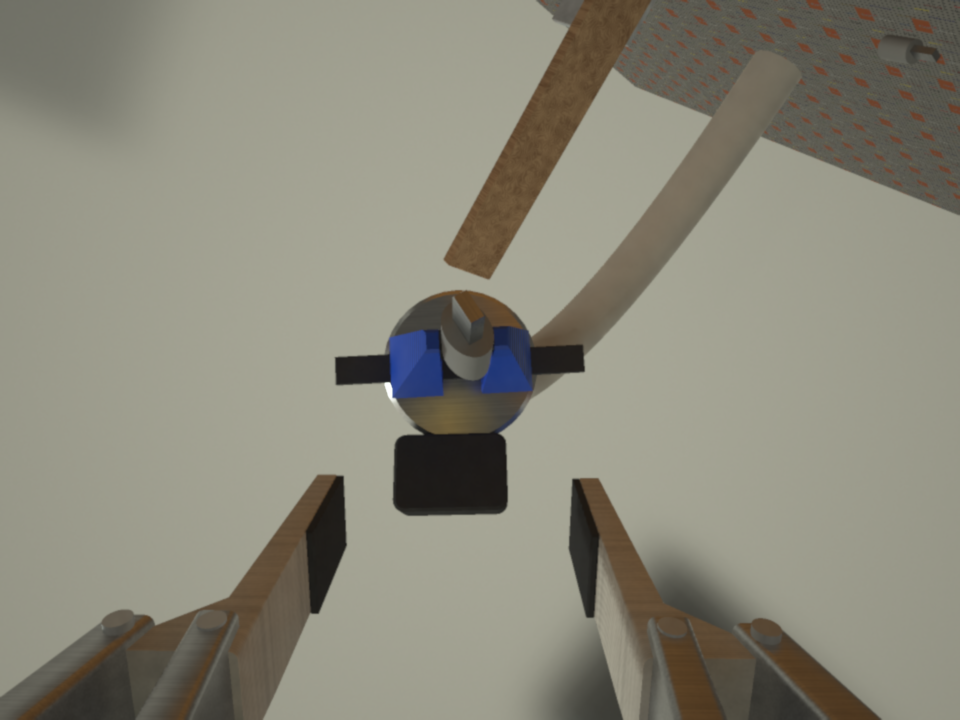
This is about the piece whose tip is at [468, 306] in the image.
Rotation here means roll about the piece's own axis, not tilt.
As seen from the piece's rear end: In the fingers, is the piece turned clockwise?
yes
